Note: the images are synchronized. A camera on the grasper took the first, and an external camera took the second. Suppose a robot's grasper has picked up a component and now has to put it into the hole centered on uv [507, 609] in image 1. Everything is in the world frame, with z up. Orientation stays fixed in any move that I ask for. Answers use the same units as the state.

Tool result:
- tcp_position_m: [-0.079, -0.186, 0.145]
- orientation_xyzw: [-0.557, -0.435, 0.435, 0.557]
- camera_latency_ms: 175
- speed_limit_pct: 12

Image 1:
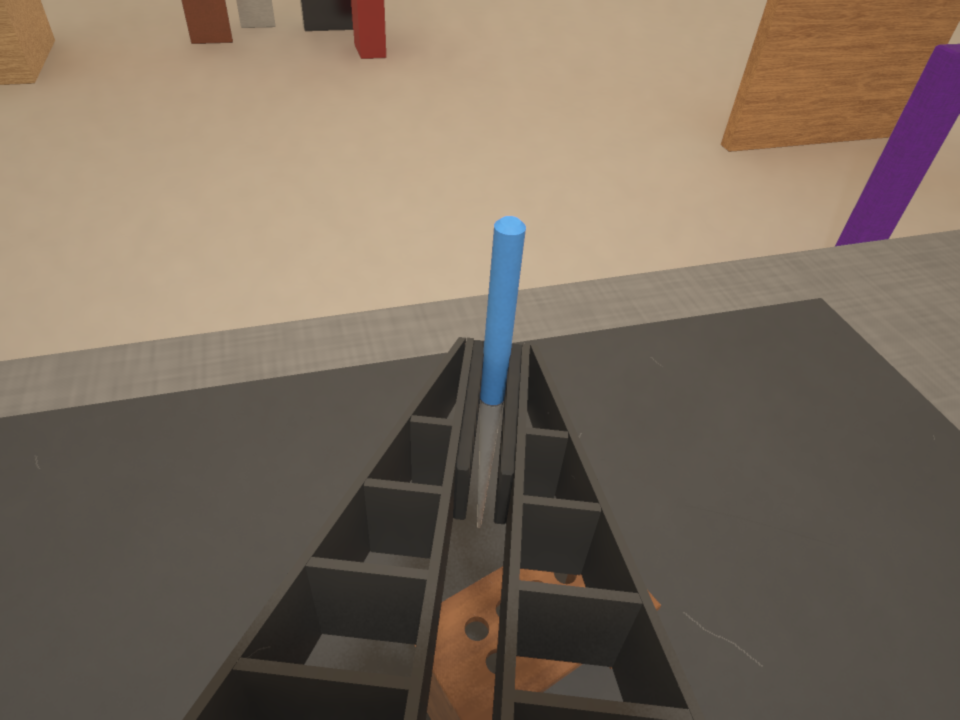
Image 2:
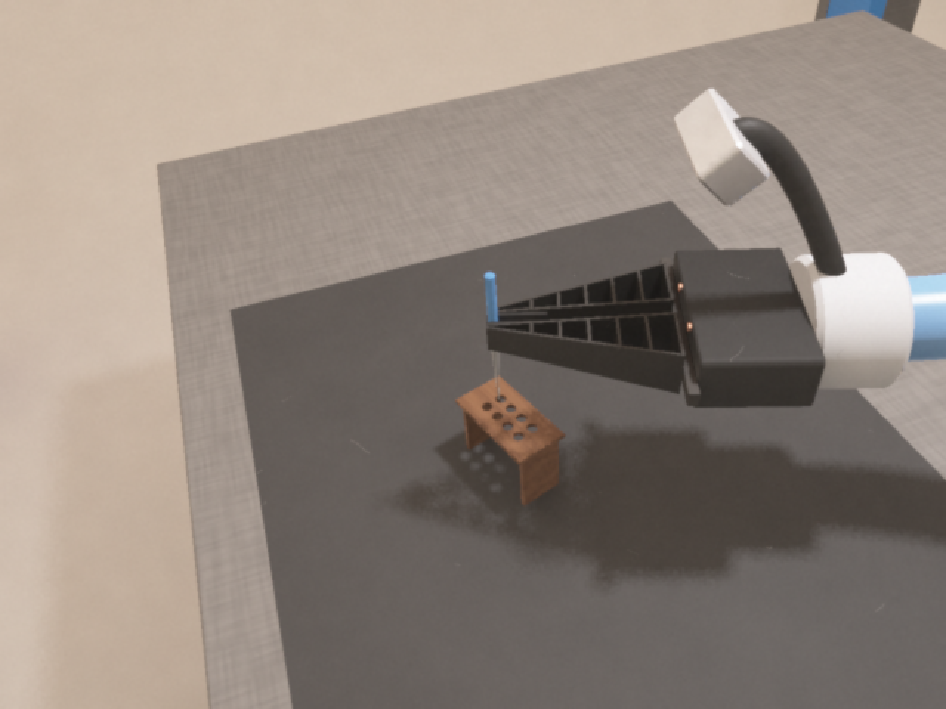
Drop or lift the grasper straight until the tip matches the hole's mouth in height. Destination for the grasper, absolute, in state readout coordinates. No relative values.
[-0.079, -0.186, 0.108]
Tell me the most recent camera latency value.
175 ms
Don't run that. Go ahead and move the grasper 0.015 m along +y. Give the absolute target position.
[-0.079, -0.171, 0.145]
